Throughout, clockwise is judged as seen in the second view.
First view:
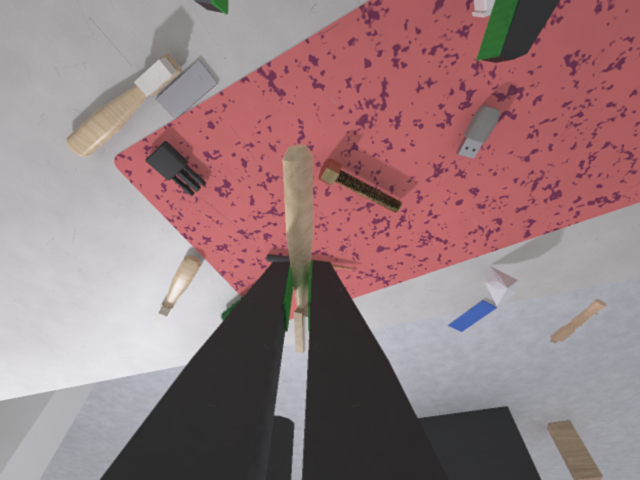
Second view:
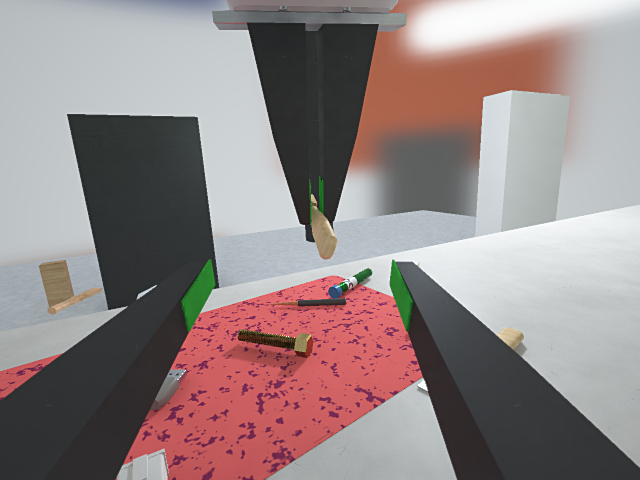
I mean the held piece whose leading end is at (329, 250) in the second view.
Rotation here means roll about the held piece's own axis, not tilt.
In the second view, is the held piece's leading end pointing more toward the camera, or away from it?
Toward
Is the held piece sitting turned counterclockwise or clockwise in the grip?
Clockwise
